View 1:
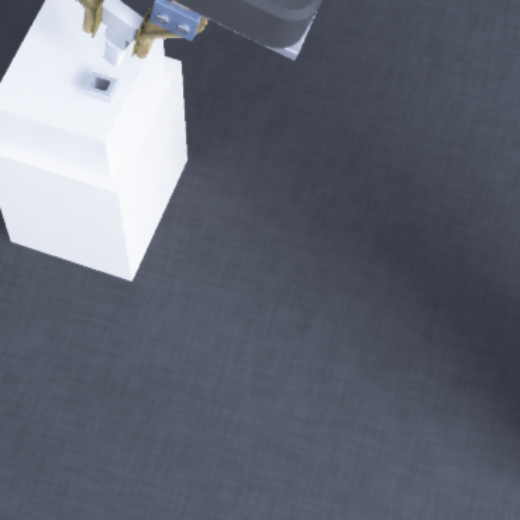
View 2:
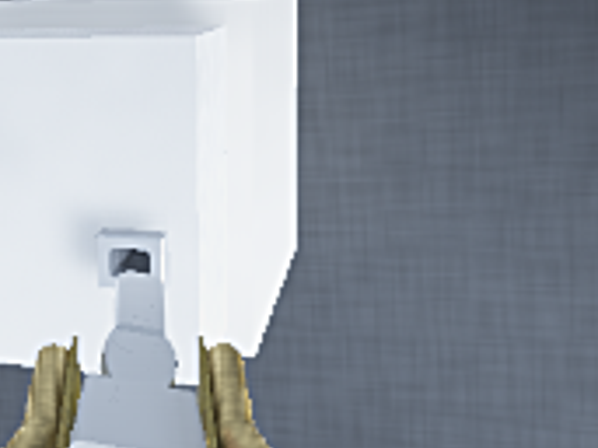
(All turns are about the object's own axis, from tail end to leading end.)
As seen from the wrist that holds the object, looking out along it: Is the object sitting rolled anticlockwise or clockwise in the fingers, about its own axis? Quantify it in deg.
11.6° clockwise
